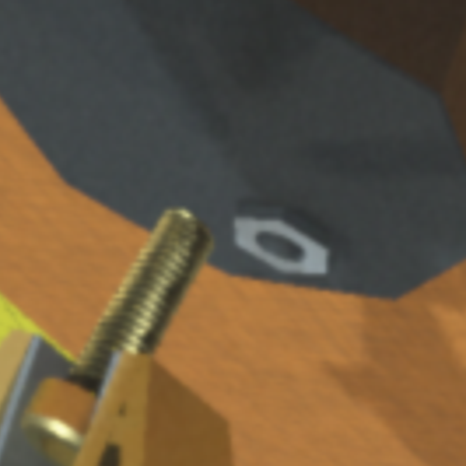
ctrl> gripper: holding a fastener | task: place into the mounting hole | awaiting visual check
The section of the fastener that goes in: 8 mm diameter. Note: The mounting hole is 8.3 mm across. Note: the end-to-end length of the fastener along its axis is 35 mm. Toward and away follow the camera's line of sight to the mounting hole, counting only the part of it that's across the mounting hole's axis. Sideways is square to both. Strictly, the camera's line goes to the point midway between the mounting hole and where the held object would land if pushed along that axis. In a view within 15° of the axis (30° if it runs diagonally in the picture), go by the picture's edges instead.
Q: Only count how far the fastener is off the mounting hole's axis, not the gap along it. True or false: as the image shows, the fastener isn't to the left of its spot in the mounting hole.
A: False
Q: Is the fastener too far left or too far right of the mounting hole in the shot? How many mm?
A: Left, 12.7 mm
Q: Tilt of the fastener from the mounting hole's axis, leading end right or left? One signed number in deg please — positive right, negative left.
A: 8
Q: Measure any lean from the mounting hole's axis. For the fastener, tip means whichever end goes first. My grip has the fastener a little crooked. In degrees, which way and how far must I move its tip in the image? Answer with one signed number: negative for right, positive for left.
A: 8°
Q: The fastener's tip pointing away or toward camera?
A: away
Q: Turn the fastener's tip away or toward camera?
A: toward
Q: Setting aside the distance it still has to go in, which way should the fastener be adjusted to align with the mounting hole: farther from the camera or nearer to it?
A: Farther
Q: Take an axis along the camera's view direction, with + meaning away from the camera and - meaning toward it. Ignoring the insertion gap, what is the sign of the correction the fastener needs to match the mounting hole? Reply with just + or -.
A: +
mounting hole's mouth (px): (280, 247)
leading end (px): (189, 230)
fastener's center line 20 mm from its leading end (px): (119, 350)
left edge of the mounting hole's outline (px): (255, 235)
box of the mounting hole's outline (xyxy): [254, 231, 306, 262]
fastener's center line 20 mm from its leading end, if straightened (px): (138, 371)
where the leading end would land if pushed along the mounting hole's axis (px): (213, 168)
